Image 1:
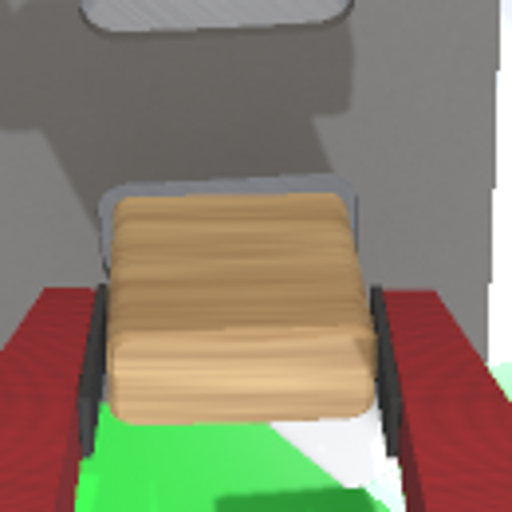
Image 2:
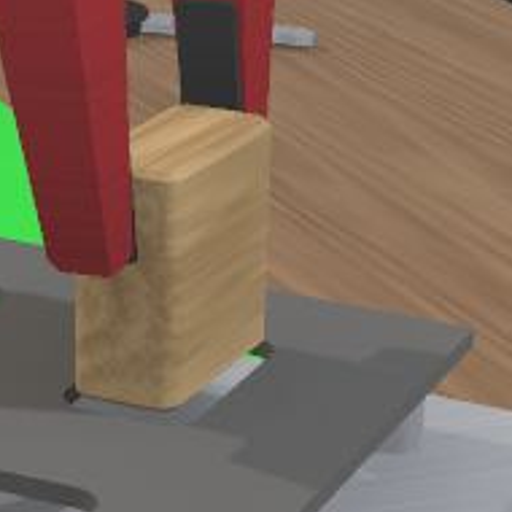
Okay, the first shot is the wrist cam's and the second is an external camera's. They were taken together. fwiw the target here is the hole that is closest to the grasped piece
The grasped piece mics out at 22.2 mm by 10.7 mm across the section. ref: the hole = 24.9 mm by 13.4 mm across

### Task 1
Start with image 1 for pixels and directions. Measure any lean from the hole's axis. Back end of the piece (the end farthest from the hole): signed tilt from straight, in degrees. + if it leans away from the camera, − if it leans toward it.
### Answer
-1.6°
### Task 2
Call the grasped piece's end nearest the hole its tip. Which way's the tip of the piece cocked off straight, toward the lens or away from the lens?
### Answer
Away
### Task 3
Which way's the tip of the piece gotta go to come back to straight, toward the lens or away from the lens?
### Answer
Toward
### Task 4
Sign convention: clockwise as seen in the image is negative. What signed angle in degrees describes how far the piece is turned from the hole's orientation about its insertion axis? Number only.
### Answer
-2.4
